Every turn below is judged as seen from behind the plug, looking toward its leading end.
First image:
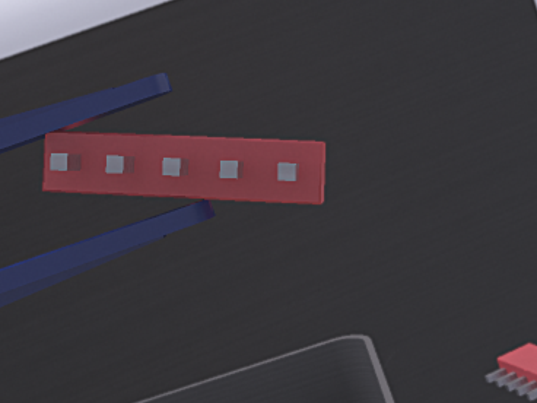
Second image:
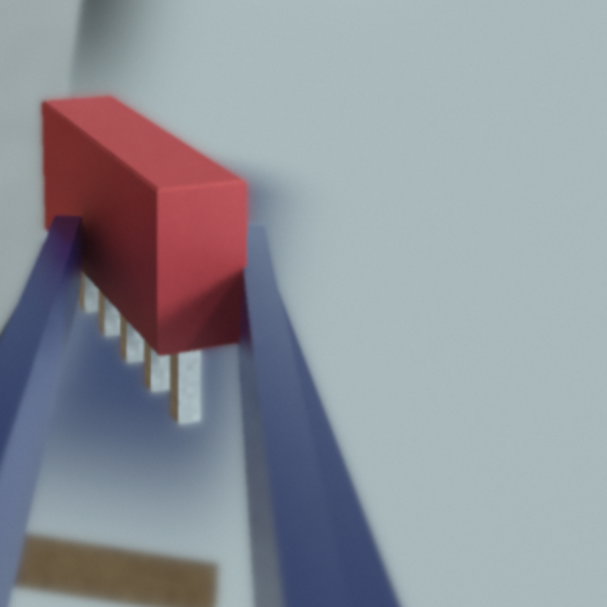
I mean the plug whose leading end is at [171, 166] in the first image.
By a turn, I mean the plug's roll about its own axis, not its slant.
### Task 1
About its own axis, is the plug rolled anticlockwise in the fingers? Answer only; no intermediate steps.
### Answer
Yes
